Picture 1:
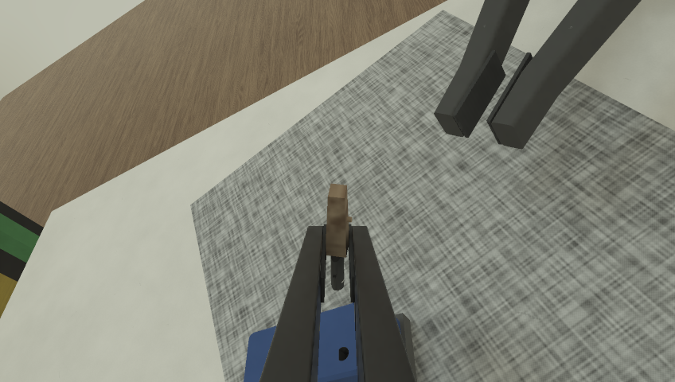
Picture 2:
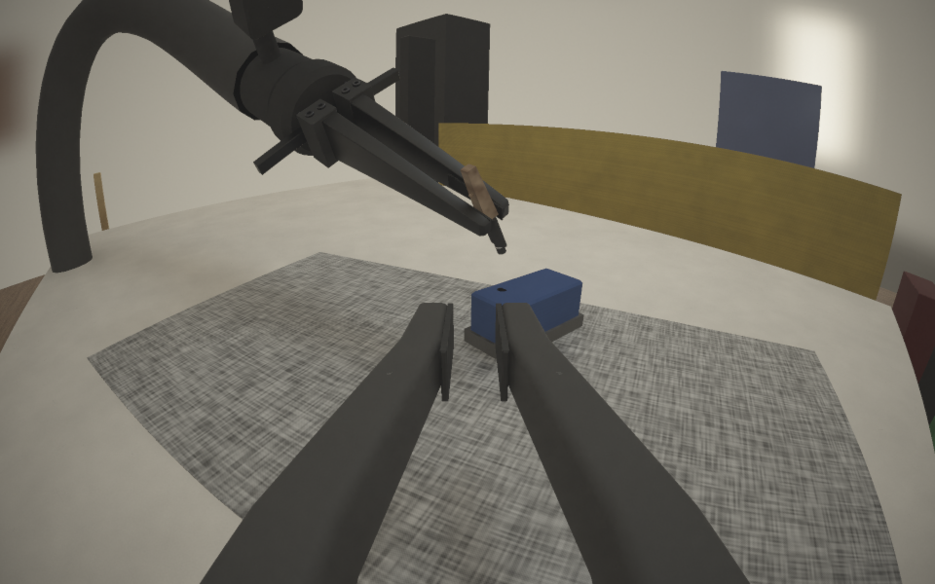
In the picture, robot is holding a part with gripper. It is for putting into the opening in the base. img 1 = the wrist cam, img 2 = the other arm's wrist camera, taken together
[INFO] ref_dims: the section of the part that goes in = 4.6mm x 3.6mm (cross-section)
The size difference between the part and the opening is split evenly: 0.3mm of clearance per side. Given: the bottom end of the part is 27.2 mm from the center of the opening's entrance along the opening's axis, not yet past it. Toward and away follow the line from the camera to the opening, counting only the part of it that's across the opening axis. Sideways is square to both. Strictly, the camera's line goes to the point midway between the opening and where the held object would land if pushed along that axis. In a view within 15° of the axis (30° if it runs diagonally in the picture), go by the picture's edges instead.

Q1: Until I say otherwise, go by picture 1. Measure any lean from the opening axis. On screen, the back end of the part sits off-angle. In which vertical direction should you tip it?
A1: Down

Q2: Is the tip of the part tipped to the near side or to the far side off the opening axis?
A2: Far side

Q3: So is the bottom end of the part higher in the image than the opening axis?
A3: Yes

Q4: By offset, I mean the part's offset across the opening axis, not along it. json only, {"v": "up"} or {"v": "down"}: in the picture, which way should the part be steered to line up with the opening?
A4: {"v": "down"}

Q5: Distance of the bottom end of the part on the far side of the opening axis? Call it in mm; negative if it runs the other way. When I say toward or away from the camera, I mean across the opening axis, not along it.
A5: -1

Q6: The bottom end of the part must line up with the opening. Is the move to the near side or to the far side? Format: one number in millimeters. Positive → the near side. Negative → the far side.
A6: -1

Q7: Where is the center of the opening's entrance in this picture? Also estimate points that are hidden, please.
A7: (342, 353)

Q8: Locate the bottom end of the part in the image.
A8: (337, 285)

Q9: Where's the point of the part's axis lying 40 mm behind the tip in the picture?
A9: (337, 209)

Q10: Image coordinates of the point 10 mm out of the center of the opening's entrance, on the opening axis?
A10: (329, 343)

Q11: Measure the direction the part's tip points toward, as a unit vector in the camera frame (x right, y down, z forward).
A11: [0.00, 0.70, 0.71]

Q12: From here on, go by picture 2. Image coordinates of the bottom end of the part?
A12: (502, 251)

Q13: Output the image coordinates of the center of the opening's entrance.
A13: (501, 289)

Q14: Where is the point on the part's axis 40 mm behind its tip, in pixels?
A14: (474, 183)

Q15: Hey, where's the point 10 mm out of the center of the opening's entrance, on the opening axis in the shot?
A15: (502, 272)

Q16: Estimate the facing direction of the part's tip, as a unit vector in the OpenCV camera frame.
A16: [0.34, 0.67, 0.67]

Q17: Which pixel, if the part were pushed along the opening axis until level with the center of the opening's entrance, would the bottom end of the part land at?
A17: (499, 303)

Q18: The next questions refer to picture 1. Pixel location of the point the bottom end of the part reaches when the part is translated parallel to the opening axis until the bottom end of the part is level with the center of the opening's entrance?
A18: (372, 317)

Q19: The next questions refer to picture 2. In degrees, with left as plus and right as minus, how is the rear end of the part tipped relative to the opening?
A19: +19°

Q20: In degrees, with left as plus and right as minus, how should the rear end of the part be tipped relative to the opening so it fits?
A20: -19°
